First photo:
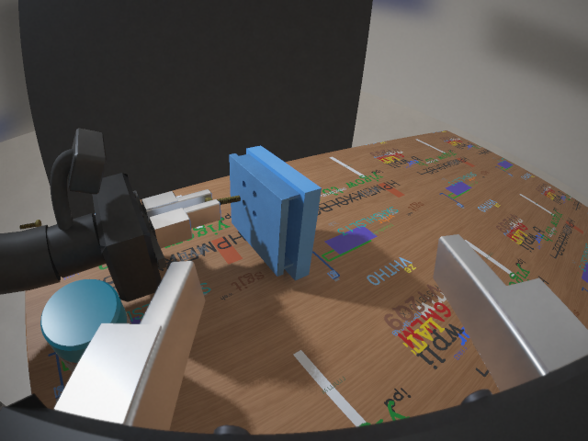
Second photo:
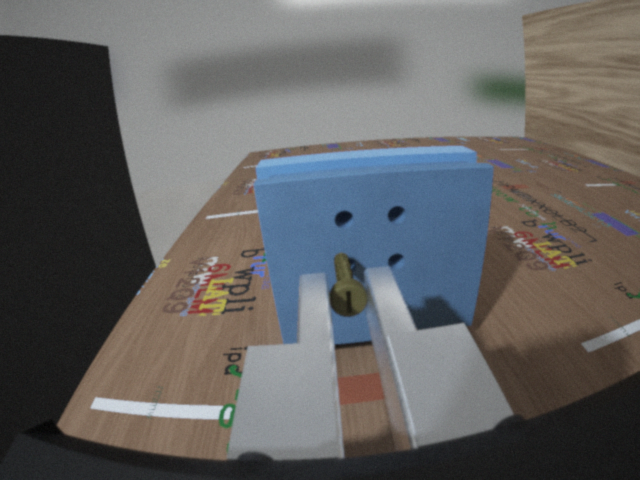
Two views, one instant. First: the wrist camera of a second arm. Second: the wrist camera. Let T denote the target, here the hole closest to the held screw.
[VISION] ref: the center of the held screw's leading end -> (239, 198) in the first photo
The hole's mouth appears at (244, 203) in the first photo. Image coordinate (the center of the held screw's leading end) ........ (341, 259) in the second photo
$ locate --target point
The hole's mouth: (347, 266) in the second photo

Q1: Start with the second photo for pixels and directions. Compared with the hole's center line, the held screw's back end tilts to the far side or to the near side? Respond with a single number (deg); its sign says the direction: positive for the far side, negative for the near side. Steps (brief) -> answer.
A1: Leading end at (341, 259)
30 mm back along its center line: (348, 297)
If it were straight, that would be at (349, 305)
The difference has a component of 7.6 px to the near side
At about 2.6 px/mm, that's 7.6 / 2.6 = 2.9 mm
Its back end leans asin(2.9 / 30) = 6° that way, so its leading end points to the far side
So: -6
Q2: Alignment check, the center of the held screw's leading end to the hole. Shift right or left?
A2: Right
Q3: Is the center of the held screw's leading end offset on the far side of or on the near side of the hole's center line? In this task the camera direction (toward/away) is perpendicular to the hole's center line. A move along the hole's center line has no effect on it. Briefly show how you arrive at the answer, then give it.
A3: The second photo: leading end at (341, 259), hole at (347, 266)
The first photo: leading end at (239, 198), hole at (244, 203)
Let g be the gap along the axis, d the offset away from the second photo's camera, and s the offset to the right in the second photo
s ≈ -1.8 mm
In the second photo it looks -3.2 mm out along the axis: 0.51 g + 0.86 d + 0.01 s = -3.2
In the first photo it looks 3.1 mm out along the axis: 0.92 g + 0.19 d - 0.33 s = 3.1
Solving: g = 4.0 mm, d = -6.1 mm
So: Near side
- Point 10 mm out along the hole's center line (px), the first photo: (234, 206)
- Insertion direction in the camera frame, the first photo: [0.82, -0.28, 0.50]
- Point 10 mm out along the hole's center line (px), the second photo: (349, 279)
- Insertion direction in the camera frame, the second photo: [-0.03, -0.43, 0.90]
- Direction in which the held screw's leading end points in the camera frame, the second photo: [-0.01, -0.34, 0.94]
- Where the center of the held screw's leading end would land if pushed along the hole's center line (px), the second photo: (340, 254)
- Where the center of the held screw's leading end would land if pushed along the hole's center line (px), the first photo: (243, 197)
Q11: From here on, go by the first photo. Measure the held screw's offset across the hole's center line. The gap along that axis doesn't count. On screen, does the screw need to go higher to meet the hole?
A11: No
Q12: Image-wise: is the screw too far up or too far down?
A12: Too far up
